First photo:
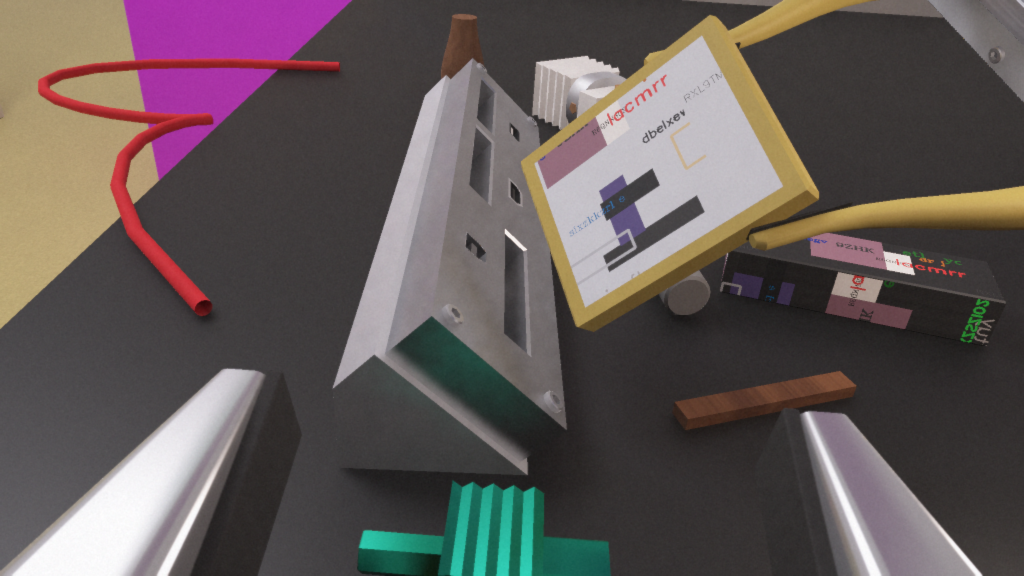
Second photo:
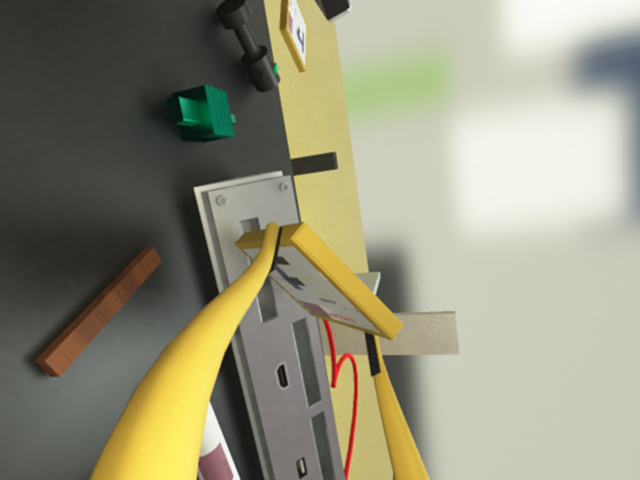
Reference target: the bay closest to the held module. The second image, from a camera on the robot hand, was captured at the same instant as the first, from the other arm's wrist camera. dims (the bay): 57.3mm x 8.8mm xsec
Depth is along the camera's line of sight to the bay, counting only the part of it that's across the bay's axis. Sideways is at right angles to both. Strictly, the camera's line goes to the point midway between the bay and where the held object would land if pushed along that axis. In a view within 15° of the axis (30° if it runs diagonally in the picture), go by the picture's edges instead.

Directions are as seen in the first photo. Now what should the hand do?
Tilt the held module's rear end 4° toward the top of the picture and 9° further from the camera, pivoting on its leading end. Turn it 32° clockwise, as seen from its rear end. Move the held module 3.0 mm toward the bottom of the picture and 1.4 mm further from the camera. Then slide it straight in.
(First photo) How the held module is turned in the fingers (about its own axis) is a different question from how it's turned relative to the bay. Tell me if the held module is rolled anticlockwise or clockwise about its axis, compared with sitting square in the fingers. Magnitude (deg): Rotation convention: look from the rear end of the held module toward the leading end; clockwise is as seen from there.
0°
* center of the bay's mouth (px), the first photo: (516, 286)
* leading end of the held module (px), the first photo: (553, 244)
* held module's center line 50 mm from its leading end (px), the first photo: (703, 141)
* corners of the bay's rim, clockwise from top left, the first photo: (506, 231), (525, 249), (529, 353), (506, 333)
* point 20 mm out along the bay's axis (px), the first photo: (568, 245)
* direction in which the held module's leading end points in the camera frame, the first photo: [-0.73, 0.49, 0.49]
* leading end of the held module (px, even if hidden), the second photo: (278, 275)
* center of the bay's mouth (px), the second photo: (260, 271)
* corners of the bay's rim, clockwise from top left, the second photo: (241, 222), (256, 218), (277, 316), (263, 322)
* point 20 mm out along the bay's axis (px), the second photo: (275, 279)
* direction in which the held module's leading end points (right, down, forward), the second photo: [-0.48, 0.05, 0.88]
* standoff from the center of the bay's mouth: 16.9 mm
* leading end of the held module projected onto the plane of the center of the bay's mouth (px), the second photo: (265, 269)
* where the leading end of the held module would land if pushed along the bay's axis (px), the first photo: (509, 279)
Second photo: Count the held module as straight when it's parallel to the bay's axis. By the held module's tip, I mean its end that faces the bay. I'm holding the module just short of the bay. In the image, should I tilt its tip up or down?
Up
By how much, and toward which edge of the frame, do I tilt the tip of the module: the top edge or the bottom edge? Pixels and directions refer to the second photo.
7° toward the top edge
